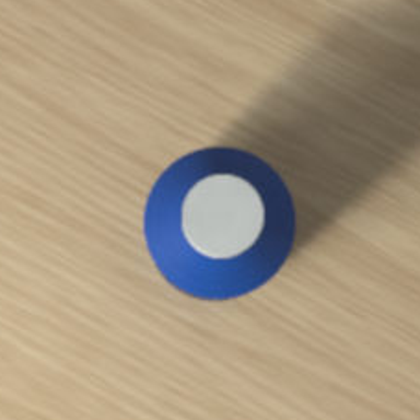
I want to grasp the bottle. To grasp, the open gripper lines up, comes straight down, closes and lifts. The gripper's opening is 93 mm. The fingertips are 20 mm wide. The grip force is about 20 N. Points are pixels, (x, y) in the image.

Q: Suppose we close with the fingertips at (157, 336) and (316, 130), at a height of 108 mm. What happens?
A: It's held firmly, and lifts cleanly.
